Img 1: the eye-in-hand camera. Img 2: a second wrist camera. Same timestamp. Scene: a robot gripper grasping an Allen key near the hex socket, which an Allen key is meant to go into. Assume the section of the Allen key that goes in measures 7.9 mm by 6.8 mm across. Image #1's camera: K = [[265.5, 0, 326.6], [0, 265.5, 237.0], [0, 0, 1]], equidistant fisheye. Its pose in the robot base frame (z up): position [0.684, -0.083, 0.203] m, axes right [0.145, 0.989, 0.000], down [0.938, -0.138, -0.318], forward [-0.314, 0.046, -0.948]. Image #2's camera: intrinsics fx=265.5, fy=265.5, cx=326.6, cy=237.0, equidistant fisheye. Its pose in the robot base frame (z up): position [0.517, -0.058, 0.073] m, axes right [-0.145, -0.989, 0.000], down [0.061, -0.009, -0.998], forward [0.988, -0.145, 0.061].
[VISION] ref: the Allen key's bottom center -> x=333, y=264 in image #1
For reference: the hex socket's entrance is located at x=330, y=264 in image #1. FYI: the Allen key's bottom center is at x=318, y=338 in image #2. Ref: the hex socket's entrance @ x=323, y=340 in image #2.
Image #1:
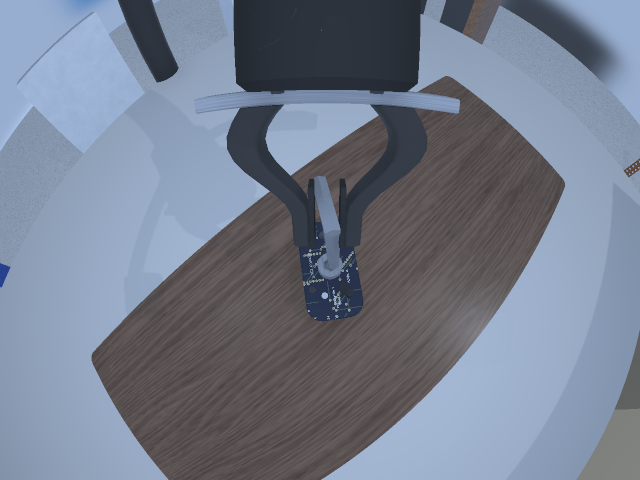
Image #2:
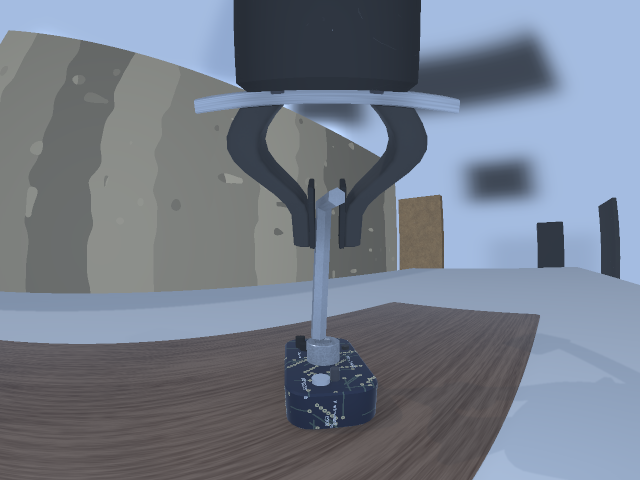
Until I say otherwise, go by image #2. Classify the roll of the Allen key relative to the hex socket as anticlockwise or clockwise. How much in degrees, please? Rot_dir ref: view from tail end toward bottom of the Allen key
5° anticlockwise
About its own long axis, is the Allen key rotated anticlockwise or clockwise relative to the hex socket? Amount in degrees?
5° anticlockwise
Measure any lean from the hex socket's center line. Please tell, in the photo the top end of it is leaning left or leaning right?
right
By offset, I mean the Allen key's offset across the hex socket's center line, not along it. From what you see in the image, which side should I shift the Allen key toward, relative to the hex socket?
The right
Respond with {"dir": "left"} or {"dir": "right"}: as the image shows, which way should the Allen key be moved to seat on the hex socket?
{"dir": "right"}
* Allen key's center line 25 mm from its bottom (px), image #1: x=332, y=253
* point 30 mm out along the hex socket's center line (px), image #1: x=330, y=252
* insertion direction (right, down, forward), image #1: [0.00, 0.32, 0.95]
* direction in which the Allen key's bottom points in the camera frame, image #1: [0.04, 0.35, 0.94]
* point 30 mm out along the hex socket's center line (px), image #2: x=323, y=282
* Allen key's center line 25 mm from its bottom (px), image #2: x=320, y=290
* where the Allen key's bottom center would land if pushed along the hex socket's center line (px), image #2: x=318, y=340
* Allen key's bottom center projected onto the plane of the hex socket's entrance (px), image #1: x=333, y=264
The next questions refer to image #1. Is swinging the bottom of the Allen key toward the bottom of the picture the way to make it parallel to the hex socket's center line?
no
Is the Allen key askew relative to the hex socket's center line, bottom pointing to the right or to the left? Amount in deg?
2° right
